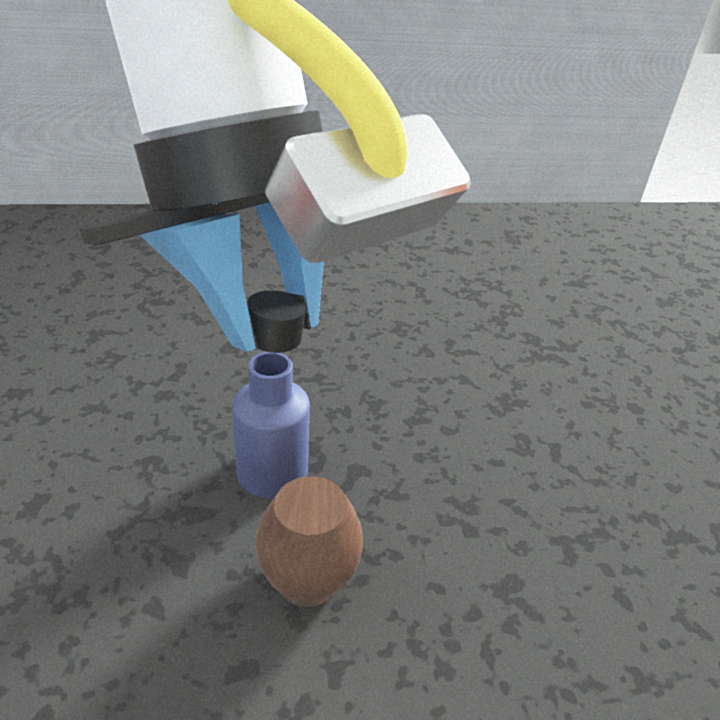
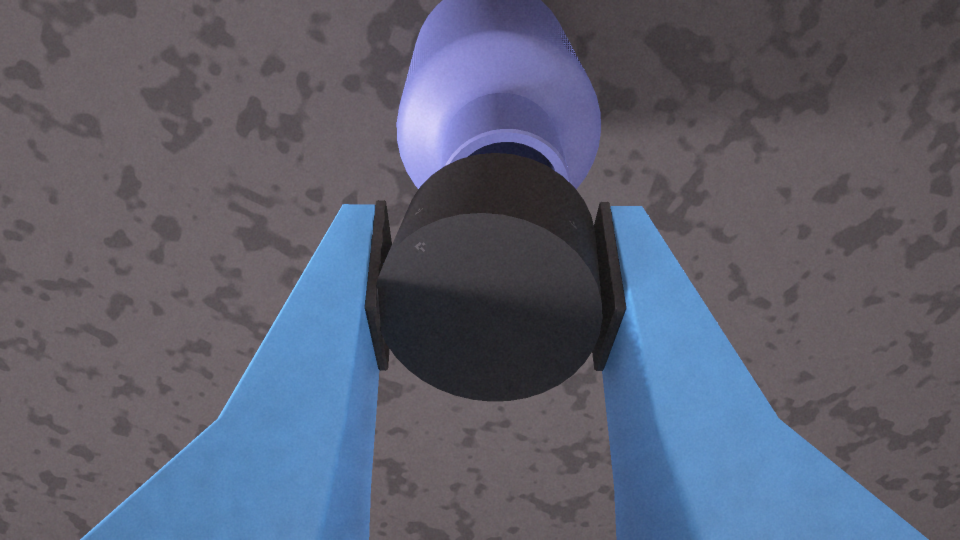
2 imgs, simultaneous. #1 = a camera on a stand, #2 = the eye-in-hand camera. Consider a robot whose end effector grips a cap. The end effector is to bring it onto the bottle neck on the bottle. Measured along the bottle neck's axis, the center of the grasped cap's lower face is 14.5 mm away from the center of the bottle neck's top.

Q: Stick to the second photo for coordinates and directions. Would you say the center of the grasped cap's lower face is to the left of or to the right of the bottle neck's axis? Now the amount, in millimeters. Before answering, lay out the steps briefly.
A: Leading end at [498, 242], bottle neck at [505, 193]
Gap along the axis ≈ 14.5 mm
Pushed straight on, it lands at [494, 193]
Its miss has a component of 11.0 px left
Scale that way ≈ 6.89 px/mm
Offset = 11.0 / 6.89 = 1.6 mm
Answer: left, 1.6 mm

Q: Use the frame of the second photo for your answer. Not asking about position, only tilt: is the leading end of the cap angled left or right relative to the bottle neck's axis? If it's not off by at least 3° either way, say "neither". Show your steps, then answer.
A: Leading end at [498, 242]
10 mm back along its center line: [491, 285]
If it were straight, that would be at [501, 286]
The difference has a component of 10.2 px left
At about 8.74 px/mm, that's 10.2 / 8.74 = 1.2 mm
Its tail end leans asin(1.2 / 10) = 7° that way, so its leading end points right
Answer: right

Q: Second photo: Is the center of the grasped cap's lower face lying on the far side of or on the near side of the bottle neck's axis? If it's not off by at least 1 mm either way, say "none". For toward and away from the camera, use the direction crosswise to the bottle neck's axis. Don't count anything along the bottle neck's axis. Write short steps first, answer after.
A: The second photo: leading end at [498, 242], bottle neck at [505, 193]
The first photo: leading end at [273, 337], bottle neck at [270, 364]
Let g be the gap along the axis, d the offset away from the second photo's camera, and s the offset to the right in the second photo
s ≈ -1.6 mm
In the second photo it looks 6.0 mm out along the axis: 0.43 g + 0.9 d + 0.02 s = 6.0
In the first photo it looks 11.8 mm out along the axis: 0.78 g + 0.49 d - 0.39 s = 11.8
Solving: g = 14.5 mm, d = -0.2 mm
Answer: none

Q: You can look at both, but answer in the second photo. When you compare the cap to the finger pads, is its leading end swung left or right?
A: right

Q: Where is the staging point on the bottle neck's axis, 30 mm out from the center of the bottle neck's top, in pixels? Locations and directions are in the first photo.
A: [269, 308]

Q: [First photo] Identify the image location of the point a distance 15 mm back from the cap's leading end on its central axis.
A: [276, 307]

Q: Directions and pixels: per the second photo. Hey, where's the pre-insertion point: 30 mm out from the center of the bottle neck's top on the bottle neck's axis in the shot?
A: [519, 314]

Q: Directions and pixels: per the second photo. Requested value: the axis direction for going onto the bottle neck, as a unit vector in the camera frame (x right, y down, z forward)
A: [-0.02, -0.53, 0.85]

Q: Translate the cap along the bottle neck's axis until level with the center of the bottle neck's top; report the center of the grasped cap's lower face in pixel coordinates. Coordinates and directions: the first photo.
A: [273, 363]

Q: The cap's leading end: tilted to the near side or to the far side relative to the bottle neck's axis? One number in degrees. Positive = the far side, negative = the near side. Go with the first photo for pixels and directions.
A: -3

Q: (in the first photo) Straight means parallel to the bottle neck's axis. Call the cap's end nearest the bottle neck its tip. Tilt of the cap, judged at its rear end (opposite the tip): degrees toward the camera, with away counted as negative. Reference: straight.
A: -3°
